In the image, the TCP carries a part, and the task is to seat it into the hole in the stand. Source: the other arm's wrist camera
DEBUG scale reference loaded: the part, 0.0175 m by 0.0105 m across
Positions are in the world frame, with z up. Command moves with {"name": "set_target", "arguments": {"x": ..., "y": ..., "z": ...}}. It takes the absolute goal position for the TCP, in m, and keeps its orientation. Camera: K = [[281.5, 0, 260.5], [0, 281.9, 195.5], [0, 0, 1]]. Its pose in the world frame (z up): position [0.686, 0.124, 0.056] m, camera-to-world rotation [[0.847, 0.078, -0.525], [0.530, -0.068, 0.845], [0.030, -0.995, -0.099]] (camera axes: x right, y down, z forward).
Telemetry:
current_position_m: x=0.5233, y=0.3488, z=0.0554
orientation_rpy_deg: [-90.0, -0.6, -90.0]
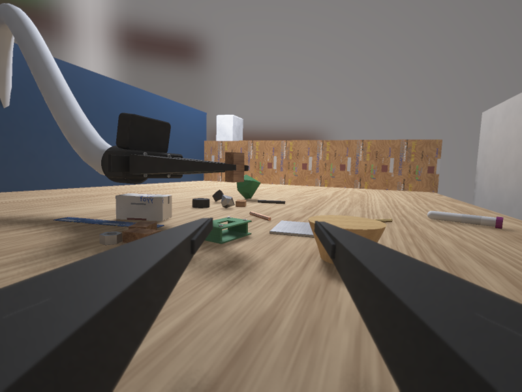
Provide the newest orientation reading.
[-90.0, -0.6, -90.0]

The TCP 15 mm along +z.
{"name": "set_target", "arguments": {"x": 0.5233, "y": 0.3488, "z": 0.0704}}
